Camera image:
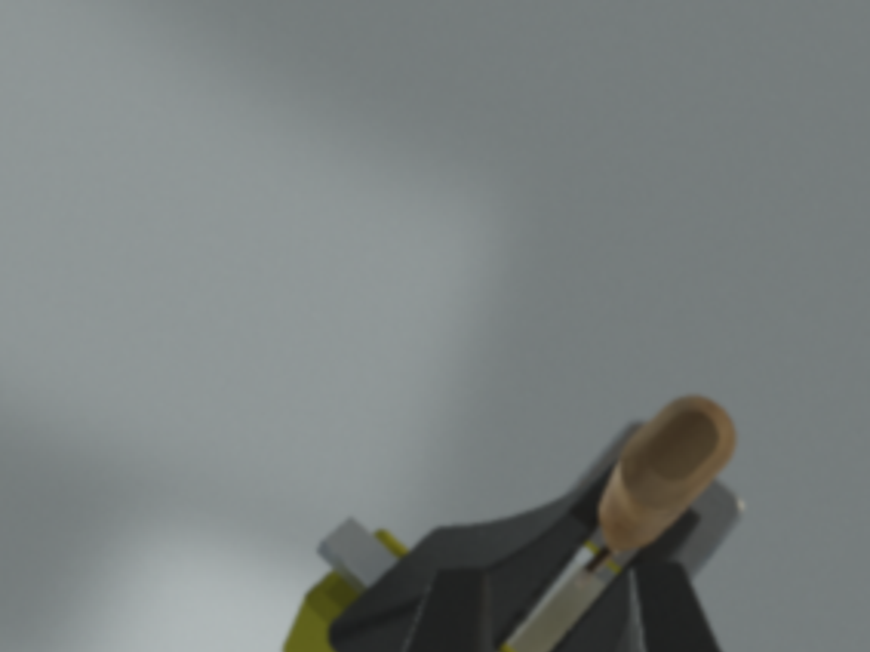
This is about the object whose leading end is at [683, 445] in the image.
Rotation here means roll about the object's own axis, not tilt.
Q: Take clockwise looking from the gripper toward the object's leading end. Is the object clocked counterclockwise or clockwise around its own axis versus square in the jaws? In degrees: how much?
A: Counterclockwise, 5 deg
